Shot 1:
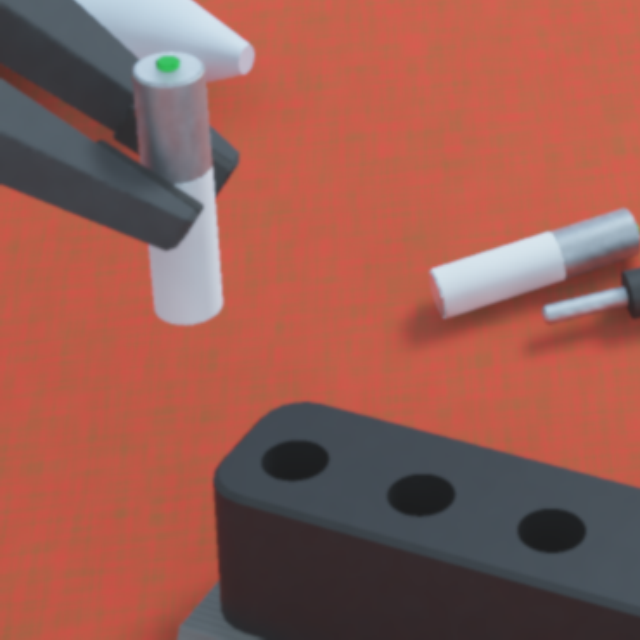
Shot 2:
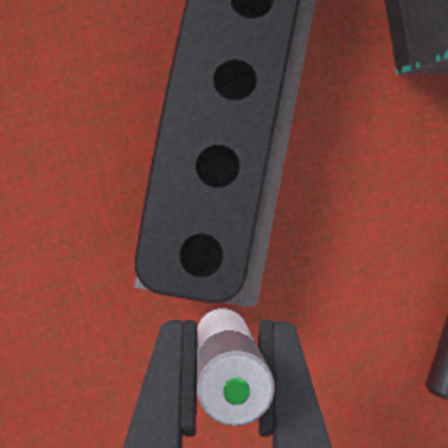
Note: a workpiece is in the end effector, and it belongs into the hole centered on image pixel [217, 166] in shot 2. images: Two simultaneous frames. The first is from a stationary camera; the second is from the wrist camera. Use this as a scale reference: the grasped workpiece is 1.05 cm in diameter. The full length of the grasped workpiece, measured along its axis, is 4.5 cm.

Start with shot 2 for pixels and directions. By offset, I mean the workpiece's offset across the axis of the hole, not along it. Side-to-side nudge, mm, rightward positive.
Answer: -1.3 mm
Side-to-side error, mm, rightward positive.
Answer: 1.3 mm
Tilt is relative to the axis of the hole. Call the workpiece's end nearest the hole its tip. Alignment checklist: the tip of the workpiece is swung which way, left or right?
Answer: left
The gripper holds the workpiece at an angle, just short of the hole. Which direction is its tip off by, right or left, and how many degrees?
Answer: Left, 3 degrees
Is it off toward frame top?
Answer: No
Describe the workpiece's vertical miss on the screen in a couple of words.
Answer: Too far down
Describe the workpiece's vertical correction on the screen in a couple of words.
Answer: Move it up
